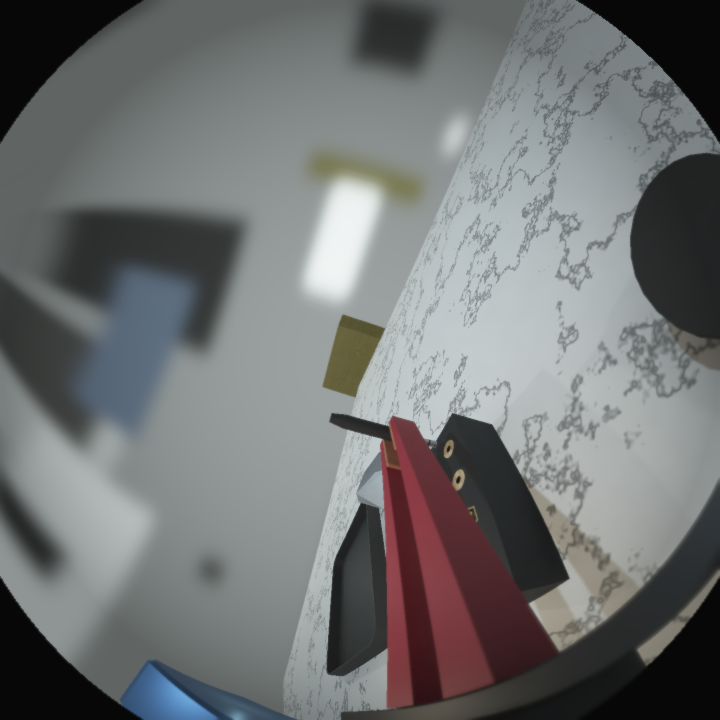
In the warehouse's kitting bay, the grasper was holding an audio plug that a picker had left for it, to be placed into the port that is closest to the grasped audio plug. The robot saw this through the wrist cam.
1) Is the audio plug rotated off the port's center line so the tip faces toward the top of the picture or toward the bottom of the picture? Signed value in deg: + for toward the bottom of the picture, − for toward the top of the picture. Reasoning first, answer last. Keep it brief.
Tip at [436, 444]
50 mm back along its center line: [340, 420]
If it were straight, that would be at [341, 418]
The difference has a component of 2.0 px toward the bottom of the picture
At about 2.1 px/mm, that's 2.0 / 2.1 = 1.0 mm
Its back end leans asin(1.0 / 50) = 1° that way, so its tip points toward the top of the picture
Final answer: -1
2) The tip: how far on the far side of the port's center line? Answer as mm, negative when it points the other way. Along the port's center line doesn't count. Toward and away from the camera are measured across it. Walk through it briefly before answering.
Tip at [436, 444], port at [448, 449]
Gap along the axis ≈ 8.7 mm
Pushed straight in, it lands at [451, 448]
Its miss has a component of 2.0 px to the near side
Scale that way ≈ 0.88 px/mm
Offset = 2.0 / 0.88 = 2.3 mm
Final answer: -2.3
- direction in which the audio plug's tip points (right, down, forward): [0.96, 0.28, 0.04]
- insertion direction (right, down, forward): [0.95, 0.31, 0.07]
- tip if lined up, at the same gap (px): [434, 445]
